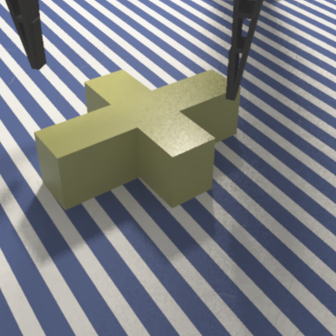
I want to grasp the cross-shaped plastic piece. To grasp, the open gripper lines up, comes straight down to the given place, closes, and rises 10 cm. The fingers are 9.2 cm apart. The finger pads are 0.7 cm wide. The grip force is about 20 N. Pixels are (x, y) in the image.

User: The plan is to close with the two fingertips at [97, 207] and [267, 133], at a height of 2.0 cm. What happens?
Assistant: It's held firmly, and lifts cleanly.
